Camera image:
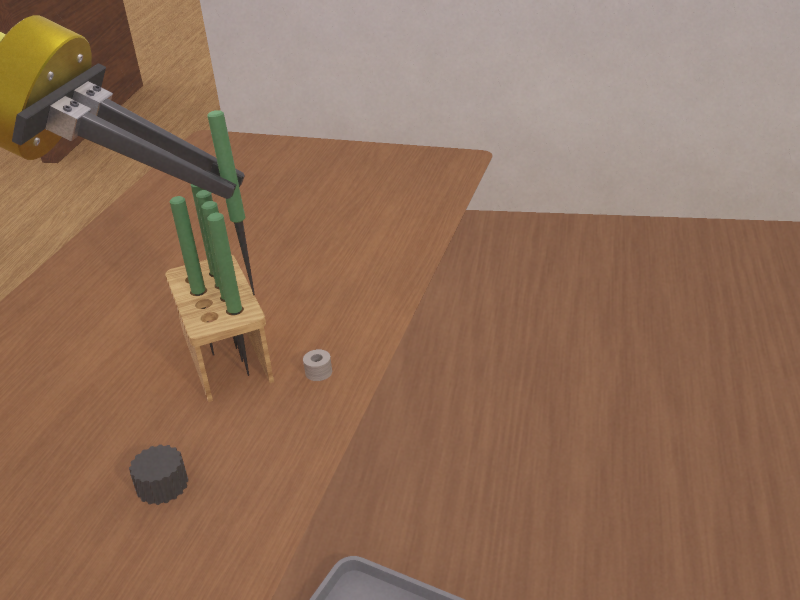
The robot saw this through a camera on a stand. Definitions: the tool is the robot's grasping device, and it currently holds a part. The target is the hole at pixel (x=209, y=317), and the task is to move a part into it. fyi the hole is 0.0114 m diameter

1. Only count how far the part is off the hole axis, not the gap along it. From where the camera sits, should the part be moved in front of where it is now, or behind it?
in front
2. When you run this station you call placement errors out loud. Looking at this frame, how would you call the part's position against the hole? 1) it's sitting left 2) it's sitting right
2
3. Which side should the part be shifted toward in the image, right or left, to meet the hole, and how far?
Left, 30.0 mm
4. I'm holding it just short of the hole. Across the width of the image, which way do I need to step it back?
To the left.
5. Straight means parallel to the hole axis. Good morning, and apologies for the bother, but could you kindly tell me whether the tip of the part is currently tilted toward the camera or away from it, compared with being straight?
Toward
